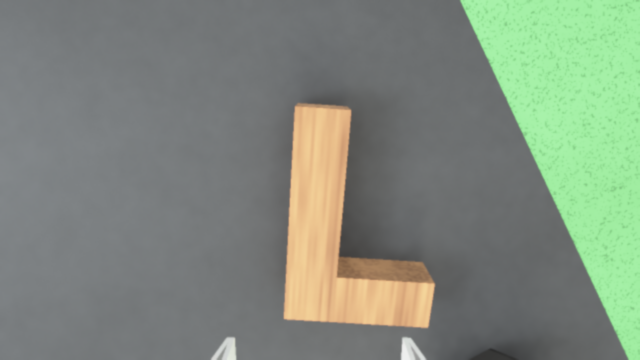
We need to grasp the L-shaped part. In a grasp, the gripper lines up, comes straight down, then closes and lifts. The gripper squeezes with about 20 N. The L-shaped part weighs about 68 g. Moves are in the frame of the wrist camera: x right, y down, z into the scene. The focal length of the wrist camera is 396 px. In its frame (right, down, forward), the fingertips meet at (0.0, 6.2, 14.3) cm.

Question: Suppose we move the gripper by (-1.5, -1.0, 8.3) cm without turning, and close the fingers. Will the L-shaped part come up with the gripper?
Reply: No.
